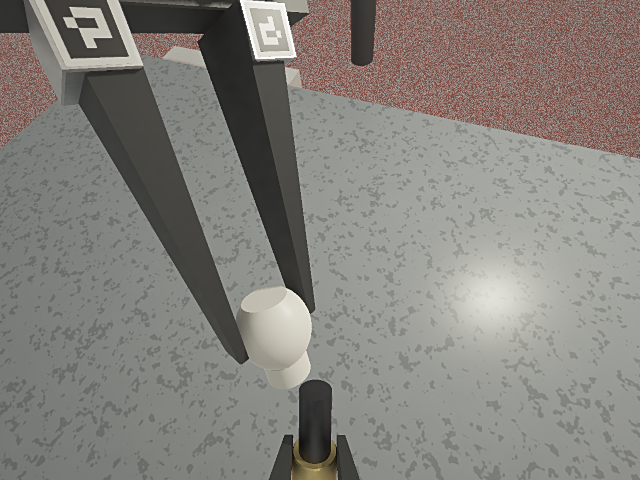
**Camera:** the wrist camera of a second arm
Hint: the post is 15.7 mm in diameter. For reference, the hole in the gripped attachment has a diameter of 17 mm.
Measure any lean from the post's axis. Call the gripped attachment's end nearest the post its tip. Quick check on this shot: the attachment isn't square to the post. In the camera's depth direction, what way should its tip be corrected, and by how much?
Toward the camera, 12°

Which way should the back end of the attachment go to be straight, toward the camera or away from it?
Away from the camera, by 12°.

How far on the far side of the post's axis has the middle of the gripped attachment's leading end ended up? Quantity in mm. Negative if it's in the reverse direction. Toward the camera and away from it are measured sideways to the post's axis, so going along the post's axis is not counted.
3.8

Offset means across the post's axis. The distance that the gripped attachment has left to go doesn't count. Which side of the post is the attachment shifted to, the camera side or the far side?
The far side, 3.8 mm.

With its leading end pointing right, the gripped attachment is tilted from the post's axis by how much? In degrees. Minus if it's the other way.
14

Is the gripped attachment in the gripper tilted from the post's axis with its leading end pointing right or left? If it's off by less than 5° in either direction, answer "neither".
Right

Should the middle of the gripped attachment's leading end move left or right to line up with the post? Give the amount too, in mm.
Right, 12.4 mm

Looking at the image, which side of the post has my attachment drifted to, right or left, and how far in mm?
Left, 12.4 mm
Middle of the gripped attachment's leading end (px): (289, 371)
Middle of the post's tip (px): (315, 389)
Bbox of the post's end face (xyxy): [298, 379, 332, 400]
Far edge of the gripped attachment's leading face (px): (289, 356)
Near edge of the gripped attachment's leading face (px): (289, 389)
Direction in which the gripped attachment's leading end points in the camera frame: [0.22, 0.91, 0.35]
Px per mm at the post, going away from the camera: 1.4
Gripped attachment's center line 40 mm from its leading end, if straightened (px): (289, 290)
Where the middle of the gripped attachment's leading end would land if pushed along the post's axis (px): (289, 385)
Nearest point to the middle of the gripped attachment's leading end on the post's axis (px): (315, 375)
